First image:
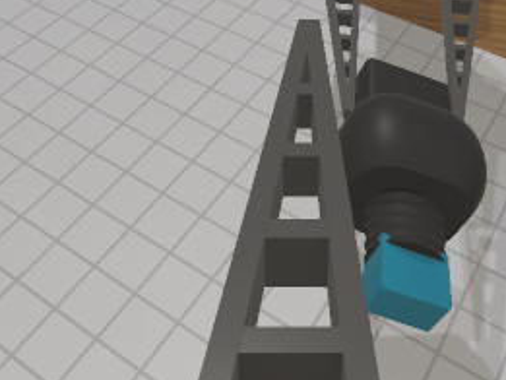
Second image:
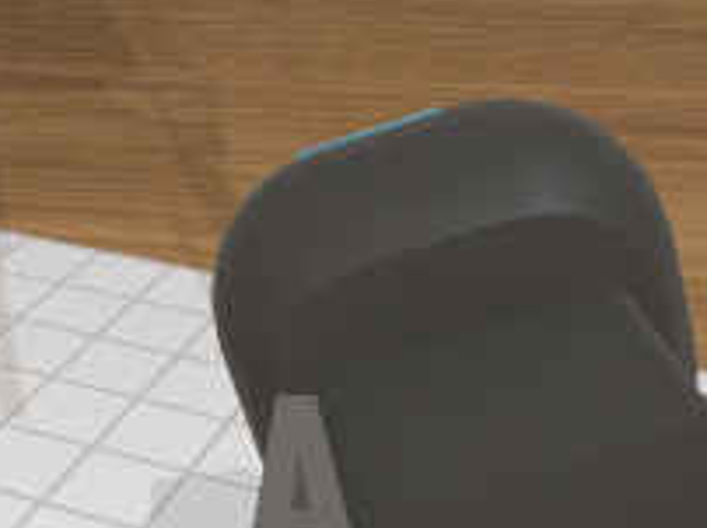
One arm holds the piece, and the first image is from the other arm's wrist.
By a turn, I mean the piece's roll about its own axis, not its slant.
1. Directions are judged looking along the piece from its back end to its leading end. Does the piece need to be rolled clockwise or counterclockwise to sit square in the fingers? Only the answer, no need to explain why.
clockwise
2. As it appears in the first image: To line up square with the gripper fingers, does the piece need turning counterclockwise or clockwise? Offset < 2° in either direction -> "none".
counterclockwise
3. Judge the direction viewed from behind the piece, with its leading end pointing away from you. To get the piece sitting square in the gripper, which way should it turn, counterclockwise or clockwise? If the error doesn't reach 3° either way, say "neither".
clockwise
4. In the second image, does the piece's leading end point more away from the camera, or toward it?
away
